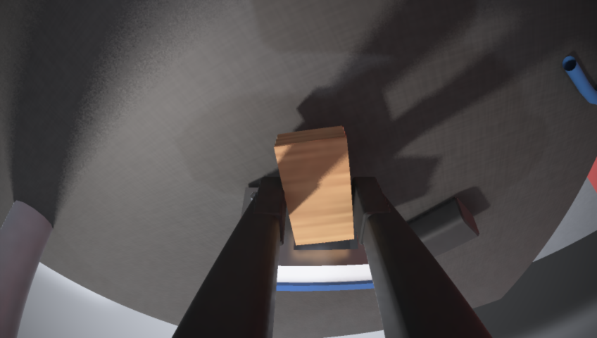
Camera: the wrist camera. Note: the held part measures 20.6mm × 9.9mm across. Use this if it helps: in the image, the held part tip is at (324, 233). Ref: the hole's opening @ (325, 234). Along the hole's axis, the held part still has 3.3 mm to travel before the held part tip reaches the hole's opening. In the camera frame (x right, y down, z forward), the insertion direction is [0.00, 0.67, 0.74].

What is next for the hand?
Tilt the held part's tail end 12 degrees right and 18 degrees to the near side, pivoting on its tip. Move the held part 1.7 mm to the far side. Then guide it straight in.
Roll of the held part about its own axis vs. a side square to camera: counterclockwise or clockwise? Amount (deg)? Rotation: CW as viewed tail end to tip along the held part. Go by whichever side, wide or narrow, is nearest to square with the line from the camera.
clockwise, 3 degrees
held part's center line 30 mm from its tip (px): (313, 160)
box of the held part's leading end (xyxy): [296, 221, 354, 245]
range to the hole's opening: 10.4 cm
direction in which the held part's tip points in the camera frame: [0.15, 0.87, 0.46]
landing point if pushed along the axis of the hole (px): (323, 237)
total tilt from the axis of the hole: 22 degrees
